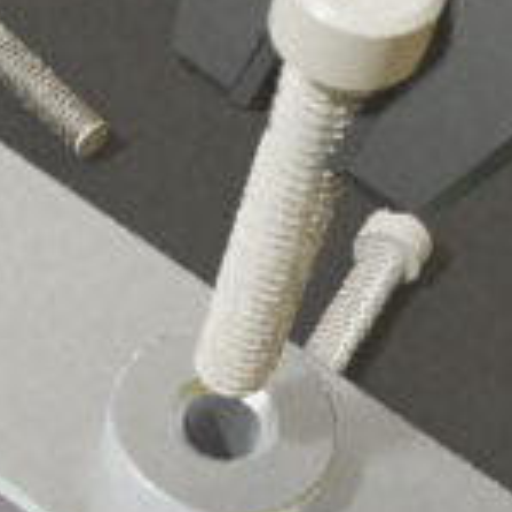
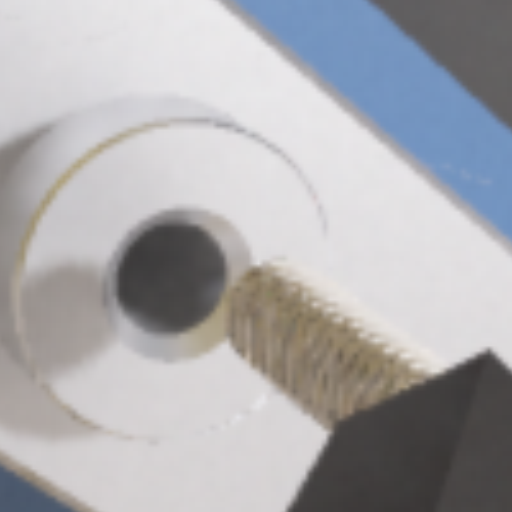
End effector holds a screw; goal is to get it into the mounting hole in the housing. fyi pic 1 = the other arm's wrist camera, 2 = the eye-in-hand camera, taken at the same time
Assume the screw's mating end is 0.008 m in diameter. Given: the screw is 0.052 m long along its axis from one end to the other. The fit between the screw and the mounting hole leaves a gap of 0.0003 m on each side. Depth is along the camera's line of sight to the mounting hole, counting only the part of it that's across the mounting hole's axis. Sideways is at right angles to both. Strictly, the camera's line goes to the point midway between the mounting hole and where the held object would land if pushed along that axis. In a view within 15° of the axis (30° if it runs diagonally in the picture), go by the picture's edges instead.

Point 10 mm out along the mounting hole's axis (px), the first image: (243, 363)
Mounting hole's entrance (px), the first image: (224, 418)
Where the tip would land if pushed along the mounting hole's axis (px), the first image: (210, 434)
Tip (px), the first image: (233, 366)
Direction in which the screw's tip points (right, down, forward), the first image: [-0.05, 0.48, 0.88]
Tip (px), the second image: (275, 312)

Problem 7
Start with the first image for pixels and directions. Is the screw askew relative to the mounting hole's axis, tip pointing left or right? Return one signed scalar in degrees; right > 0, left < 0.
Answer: 0
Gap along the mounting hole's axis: 12.3 mm
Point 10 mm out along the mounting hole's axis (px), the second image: (237, 331)

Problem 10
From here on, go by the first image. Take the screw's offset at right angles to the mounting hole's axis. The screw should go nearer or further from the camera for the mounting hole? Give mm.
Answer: Further, 2.4 mm.

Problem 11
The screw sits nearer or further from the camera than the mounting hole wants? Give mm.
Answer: Nearer, 2.4 mm.
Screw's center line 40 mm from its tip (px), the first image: (329, 82)
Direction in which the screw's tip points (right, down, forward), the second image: [-0.54, -0.41, 0.74]
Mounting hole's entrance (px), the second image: (180, 285)
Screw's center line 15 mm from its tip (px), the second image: (376, 390)
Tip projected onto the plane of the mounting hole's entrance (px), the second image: (202, 256)
